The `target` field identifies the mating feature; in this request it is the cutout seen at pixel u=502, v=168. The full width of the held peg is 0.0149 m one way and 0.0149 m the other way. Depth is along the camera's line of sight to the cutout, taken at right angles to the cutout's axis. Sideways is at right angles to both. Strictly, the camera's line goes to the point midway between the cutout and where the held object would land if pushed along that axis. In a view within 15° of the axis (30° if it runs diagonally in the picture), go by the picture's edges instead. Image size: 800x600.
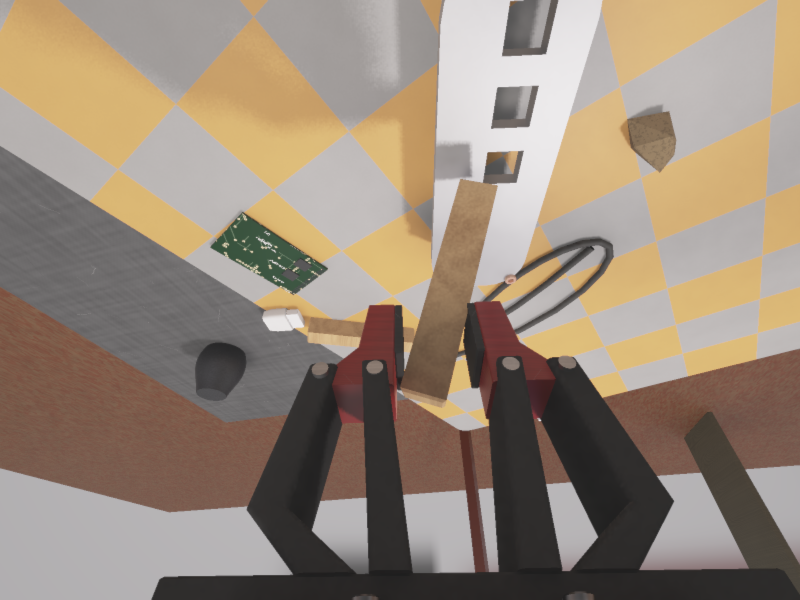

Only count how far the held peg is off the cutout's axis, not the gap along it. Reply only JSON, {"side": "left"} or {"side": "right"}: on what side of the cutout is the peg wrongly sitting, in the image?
{"side": "left"}
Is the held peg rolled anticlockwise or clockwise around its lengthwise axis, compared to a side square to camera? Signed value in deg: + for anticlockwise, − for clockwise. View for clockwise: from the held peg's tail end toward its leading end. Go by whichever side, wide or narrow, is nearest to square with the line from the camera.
3
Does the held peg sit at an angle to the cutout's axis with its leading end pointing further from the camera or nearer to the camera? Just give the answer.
nearer
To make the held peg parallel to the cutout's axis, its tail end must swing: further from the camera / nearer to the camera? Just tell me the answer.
nearer
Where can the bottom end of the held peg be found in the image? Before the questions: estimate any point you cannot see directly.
(477, 192)
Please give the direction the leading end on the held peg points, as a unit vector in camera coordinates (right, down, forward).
[0.28, -0.89, 0.35]
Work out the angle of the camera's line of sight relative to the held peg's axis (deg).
51
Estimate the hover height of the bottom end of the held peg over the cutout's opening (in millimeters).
15.5
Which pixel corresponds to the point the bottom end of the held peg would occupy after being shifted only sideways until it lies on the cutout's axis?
(509, 188)
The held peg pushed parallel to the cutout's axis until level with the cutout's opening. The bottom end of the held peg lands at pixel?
(472, 172)
